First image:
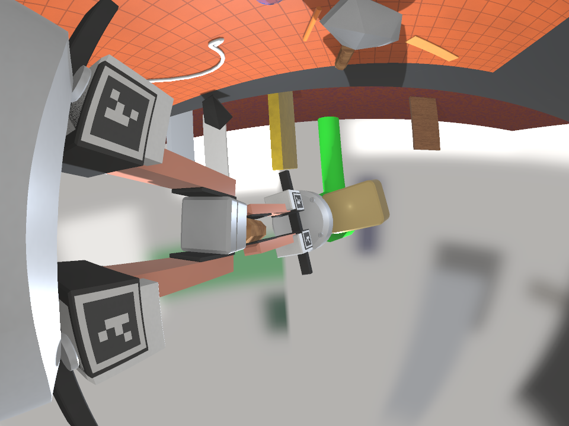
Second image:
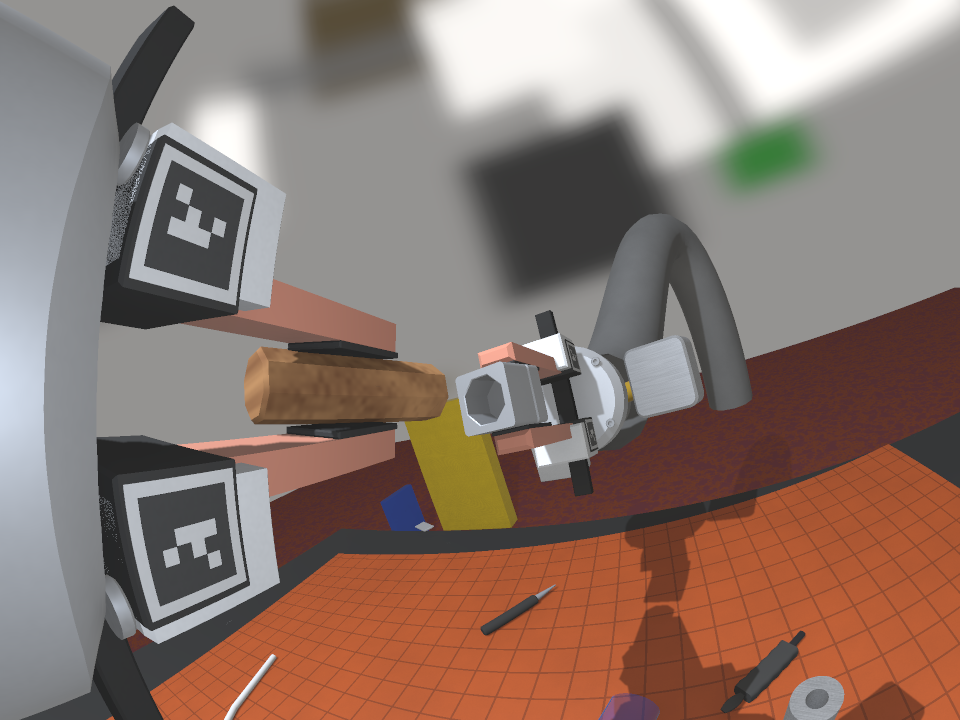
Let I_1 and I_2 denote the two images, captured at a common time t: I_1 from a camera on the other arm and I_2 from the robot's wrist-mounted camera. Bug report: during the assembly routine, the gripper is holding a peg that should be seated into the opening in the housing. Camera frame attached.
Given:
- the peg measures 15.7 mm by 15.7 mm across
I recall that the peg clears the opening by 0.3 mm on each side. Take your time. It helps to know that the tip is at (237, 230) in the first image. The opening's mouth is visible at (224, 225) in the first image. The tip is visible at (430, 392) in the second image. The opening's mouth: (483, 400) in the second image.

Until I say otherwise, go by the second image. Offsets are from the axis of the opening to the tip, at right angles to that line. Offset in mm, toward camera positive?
-1.2 mm
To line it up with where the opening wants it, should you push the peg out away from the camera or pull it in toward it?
Pull in
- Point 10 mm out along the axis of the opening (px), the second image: (464, 400)
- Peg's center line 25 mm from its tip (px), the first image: (248, 230)
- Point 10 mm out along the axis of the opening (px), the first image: (231, 225)
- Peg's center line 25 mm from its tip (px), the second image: (360, 390)
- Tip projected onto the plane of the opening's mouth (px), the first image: (223, 230)
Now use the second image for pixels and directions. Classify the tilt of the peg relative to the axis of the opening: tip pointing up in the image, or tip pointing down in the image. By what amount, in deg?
1 degree down
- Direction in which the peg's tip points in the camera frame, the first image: [-0.09, -0.08, -0.99]
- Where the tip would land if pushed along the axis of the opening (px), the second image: (480, 392)
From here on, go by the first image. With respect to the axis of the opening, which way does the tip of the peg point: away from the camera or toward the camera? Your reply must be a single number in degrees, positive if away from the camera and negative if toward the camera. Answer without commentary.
0
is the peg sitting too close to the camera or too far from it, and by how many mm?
too far from the camera, 0.7 mm
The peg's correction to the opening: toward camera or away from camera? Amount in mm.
Toward camera, 0.7 mm.
